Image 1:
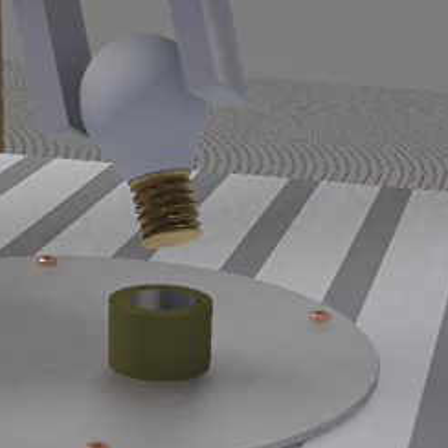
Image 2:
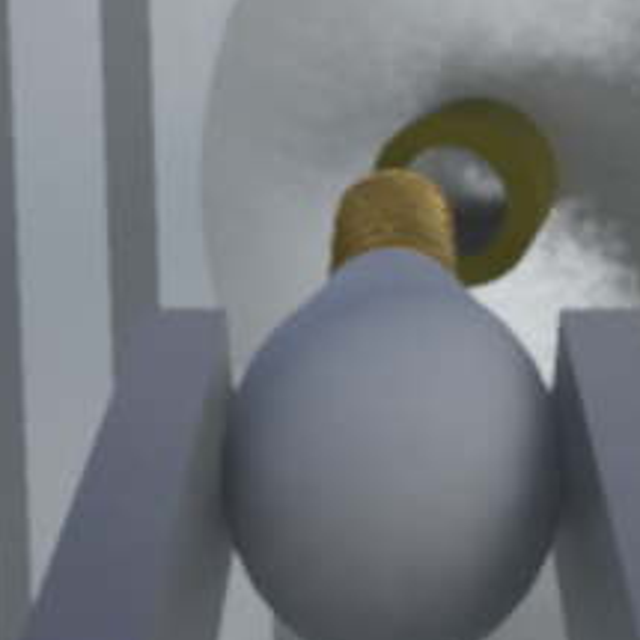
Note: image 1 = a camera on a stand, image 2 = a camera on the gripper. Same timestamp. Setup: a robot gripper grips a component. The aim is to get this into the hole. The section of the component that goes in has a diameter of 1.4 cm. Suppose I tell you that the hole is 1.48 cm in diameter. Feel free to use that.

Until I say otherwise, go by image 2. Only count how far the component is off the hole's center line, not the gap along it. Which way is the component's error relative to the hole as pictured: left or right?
Left
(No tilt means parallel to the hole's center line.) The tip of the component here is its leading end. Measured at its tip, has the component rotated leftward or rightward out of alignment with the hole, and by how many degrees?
Leftward, 19°
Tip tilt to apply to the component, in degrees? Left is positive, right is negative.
-19°
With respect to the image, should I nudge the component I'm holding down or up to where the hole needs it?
down
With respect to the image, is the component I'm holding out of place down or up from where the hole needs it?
up
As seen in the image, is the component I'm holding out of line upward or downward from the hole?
upward
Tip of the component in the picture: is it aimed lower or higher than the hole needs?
higher
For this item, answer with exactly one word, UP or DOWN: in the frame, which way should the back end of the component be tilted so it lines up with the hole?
UP
